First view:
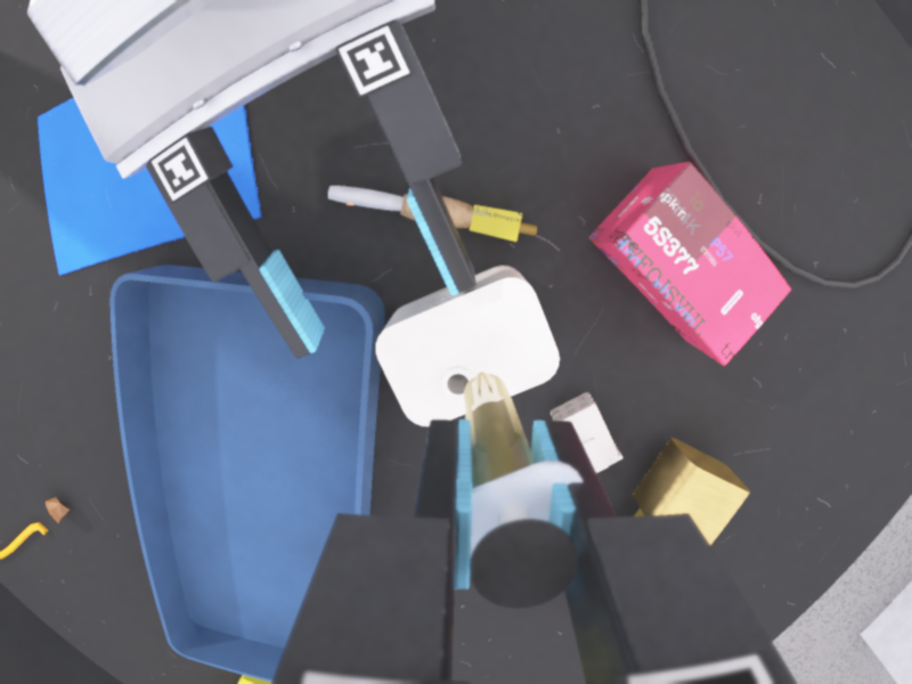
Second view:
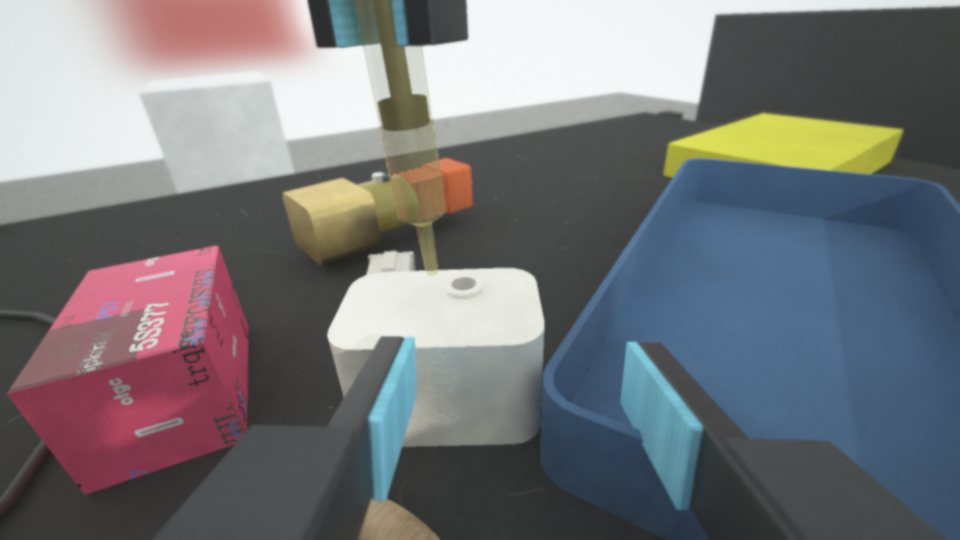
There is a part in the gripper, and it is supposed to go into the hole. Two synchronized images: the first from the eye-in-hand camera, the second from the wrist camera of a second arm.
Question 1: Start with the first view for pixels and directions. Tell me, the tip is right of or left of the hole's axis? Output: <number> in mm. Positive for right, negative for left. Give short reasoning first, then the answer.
Tip at (482, 376), hole at (458, 384)
Gap along the axis ≈ 4.6 mm
Pushed straight in, it lands at (481, 372)
Its miss has a component of 23.7 px right
Scale that way ≈ 2.9 px/mm
Offset = 23.7 / 2.9 = 8.2 mm
So: 8.2

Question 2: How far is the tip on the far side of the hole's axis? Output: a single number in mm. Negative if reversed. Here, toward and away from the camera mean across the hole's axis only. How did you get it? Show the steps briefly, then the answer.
The first view: tip at (482, 376), hole at (458, 384)
The second view: tip at (432, 272), hole at (463, 283)
Let g be the gap along the axis, d the offset away from the first view's camera, and s the offset to the right in the first view
s ≈ 8.2 mm
In the first view it looks -2.9 mm out along the axis: 0.34 g + 0.94 d - 0.06 s = -2.9
In the second view it looks 3.9 mm out along the axis: 0.86 g + 0.47 d + 0.23 s = 3.9
Solving: g = 4.7 mm, d = -4.2 mm
So: -4.2

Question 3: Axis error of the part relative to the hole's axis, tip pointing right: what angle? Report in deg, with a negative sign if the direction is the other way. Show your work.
Tip at (482, 376)
50 mm back along its center line: (494, 432)
If it were straight, that would be at (488, 442)
The difference has a component of 6.6 px right
At about 4.12 px/mm, that's 6.6 / 4.12 = 1.6 mm
Its rear end leans asin(1.6 / 50) = 2° that way, so its tip points left
So: -2

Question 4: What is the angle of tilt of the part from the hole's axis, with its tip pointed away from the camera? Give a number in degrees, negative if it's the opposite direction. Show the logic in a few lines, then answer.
If it were straight, the part would be seen about 19° from end-on
It's seen about 16° from end-on
Its rear end leans 19 - 16 = 3° towards the camera, so its tip points away from the camera
So: 3

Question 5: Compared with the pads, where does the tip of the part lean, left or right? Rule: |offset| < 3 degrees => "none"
none
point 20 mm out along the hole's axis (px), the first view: (457, 406)
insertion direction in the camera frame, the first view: [0.02, -0.26, 0.97]
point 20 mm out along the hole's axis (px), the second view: (459, 223)
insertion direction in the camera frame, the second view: [0.04, 0.87, 0.49]
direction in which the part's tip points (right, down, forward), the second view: [0.09, 0.85, 0.52]
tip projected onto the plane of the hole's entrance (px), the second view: (433, 285)
